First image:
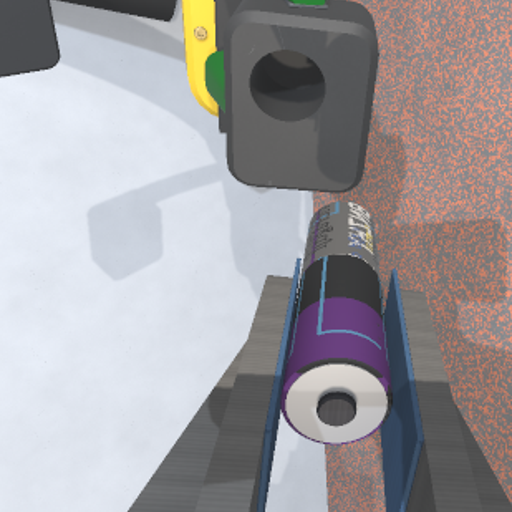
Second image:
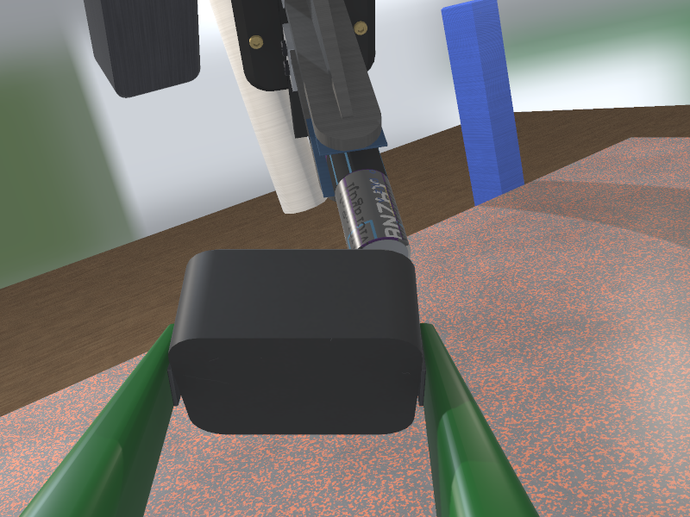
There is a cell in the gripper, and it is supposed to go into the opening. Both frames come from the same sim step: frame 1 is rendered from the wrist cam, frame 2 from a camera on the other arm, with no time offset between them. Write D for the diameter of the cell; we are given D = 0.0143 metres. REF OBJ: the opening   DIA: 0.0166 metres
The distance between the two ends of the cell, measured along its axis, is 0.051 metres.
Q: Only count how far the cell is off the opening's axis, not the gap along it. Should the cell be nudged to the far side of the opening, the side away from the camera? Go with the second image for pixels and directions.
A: No

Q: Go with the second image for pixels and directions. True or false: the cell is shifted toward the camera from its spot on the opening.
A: False

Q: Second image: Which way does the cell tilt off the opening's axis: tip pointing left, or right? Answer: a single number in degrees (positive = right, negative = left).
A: 11

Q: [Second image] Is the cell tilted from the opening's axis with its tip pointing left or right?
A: Right
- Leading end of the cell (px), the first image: (342, 231)
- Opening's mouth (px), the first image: (287, 87)
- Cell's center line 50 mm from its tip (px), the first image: (336, 405)
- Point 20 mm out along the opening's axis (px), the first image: (278, 126)
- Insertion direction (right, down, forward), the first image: [-0.07, -0.54, 0.84]
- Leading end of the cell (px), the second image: (381, 258)
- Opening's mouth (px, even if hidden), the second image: (271, 290)
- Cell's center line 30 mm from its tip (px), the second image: (357, 172)
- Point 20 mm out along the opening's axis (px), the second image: (278, 218)
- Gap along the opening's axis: 20.8 mm
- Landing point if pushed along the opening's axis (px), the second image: (384, 331)
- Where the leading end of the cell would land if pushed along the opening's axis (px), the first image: (342, 181)
